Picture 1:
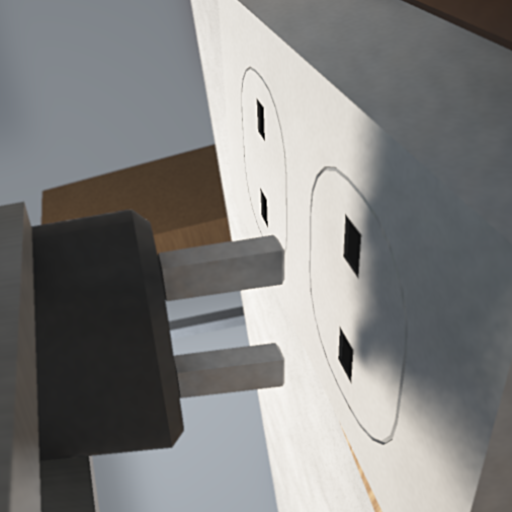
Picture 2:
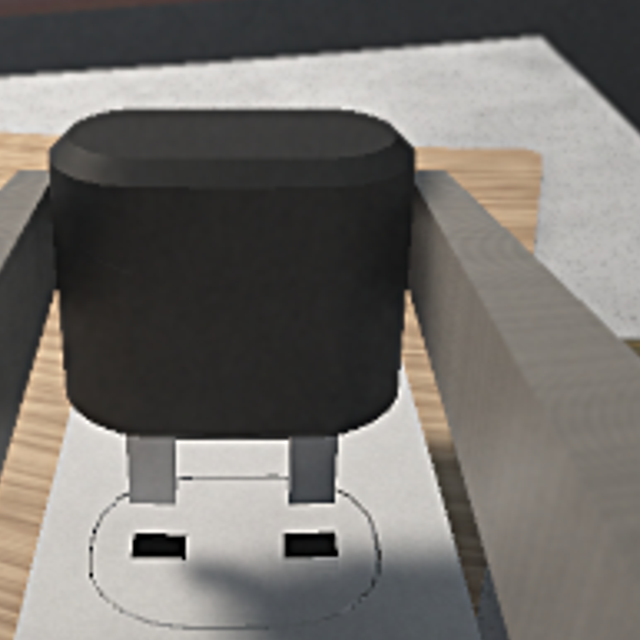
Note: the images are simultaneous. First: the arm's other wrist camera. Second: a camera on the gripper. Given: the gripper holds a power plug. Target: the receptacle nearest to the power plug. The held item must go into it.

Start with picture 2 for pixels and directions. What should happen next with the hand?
It's lined up and straight, so slide it straight in.
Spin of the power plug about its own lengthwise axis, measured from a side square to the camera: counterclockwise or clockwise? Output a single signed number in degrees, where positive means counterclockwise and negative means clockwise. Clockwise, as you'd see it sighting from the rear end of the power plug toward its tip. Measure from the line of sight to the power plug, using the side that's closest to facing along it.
0.0
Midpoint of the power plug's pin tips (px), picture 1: (281, 315)
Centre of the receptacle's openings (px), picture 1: (348, 304)
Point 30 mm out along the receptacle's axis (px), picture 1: (150, 332)
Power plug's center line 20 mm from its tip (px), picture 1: (152, 332)
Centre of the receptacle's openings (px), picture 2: (234, 546)
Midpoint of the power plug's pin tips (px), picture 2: (232, 498)
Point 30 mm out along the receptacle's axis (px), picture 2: (232, 382)
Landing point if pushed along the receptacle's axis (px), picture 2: (232, 546)
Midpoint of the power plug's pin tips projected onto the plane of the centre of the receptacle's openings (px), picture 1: (348, 305)
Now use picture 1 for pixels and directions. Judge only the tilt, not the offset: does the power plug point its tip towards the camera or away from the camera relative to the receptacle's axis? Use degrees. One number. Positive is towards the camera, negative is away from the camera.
-0.4
